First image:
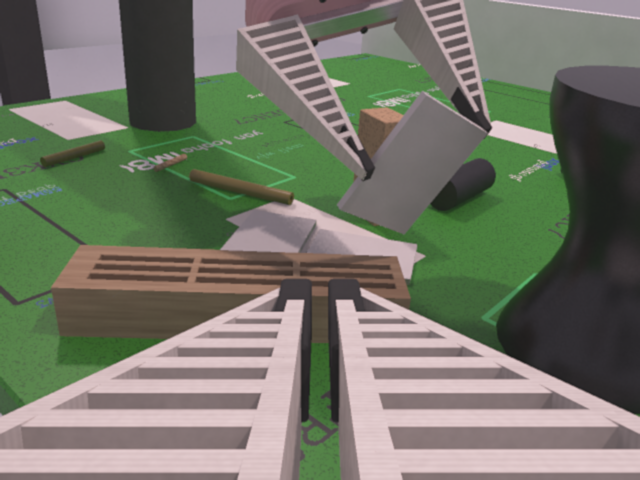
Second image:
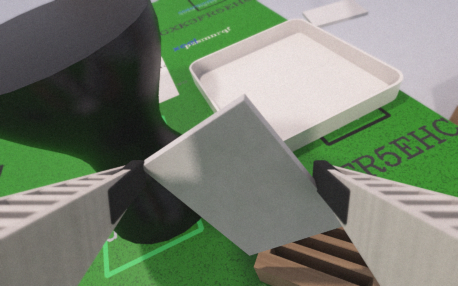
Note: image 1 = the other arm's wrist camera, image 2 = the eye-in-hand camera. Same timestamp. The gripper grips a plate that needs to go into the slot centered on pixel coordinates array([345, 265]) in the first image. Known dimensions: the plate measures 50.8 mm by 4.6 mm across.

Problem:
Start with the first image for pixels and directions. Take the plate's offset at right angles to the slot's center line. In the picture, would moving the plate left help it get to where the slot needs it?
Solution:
Yes
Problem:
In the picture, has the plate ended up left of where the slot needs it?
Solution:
No
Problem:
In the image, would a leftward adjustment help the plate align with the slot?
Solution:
Yes
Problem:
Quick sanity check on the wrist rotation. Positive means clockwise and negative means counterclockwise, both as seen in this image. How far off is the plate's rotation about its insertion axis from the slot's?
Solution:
-23.0°
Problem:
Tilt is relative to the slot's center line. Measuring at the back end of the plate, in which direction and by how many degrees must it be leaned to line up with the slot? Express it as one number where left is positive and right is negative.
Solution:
+30.2°
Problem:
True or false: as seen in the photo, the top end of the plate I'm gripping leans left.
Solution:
False
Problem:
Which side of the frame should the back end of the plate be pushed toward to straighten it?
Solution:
Left
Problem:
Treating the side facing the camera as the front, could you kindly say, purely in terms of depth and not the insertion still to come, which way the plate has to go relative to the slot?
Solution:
Toward the front
